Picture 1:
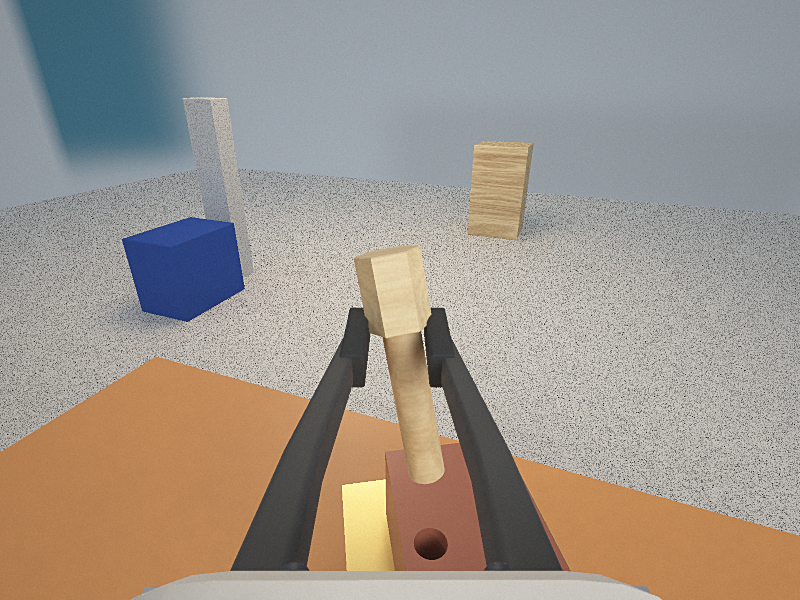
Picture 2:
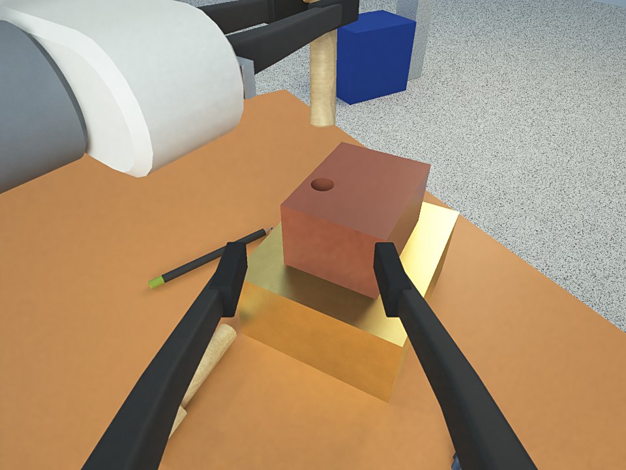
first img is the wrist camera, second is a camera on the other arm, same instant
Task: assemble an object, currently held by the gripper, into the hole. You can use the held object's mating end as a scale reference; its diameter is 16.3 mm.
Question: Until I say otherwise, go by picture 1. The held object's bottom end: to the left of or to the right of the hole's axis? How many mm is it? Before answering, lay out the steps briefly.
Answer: Tip at [427, 474], hole at [430, 543]
Gap along the axis ≈ 42.8 mm
Pushed straight in, it lands at [424, 537]
Its miss has a component of 6.7 px left
Scale that way ≈ 2.06 px/mm
Offset = 6.7 / 2.06 = 3.3 mm
Answer: 3.3 mm left
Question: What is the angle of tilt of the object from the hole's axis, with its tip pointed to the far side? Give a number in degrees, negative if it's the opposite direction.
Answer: -12
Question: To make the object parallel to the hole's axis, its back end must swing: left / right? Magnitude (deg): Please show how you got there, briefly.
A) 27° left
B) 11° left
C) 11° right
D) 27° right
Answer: Tip at [427, 474]
50 mm back along its center line: [408, 371]
If it were straight, that would be at [431, 383]
The difference has a component of 24.0 px left
At about 2.44 px/mm, that's 24.0 / 2.44 = 9.8 mm
Its back end leans asin(9.8 / 50) = 11° that way, so its tip points right
Answer: C
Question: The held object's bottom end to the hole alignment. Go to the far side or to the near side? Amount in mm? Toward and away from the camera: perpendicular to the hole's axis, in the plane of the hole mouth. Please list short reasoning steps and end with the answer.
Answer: Picture 1: tip at [427, 474], hole at [430, 543]
Picture 2: tip at [322, 125], hole at [322, 184]
Let g be the gap along the axis, d the offset away from picture 1's camera, and s the offset to the right in picture 1
s ≈ -3.3 mm
In picture 1 it looks 26.8 mm out along the axis: 0.57 g + 0.82 d + 0.01 s = 26.8
In picture 2 it looks 37.8 mm out along the axis: 0.83 g + 0.42 d - 0.37 s = 37.8
Solving: g = 42.4 mm, d = 3.2 mm
Answer: 3.2 mm to the near side
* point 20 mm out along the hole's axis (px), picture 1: [432, 515]
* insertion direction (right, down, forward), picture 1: [0.00, 0.90, 0.44]
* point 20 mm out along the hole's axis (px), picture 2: [322, 159]
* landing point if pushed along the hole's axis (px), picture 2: [321, 181]
